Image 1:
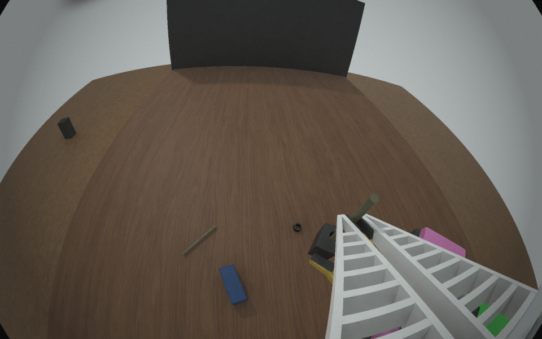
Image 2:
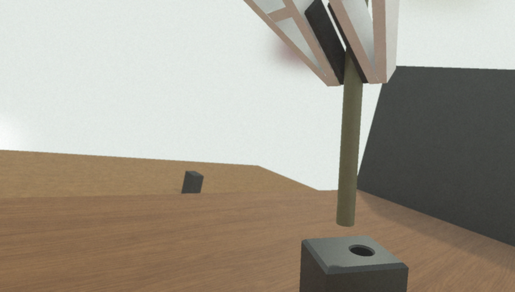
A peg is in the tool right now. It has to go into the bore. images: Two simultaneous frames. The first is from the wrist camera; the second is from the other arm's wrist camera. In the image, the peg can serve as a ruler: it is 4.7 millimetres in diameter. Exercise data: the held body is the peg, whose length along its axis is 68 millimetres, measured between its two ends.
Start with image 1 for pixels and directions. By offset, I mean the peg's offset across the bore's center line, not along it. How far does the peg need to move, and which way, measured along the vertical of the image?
4.1 mm toward the top
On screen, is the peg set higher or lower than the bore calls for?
lower
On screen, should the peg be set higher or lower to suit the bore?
higher
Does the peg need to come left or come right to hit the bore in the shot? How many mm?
Right, 2.8 mm
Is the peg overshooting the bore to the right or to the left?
left
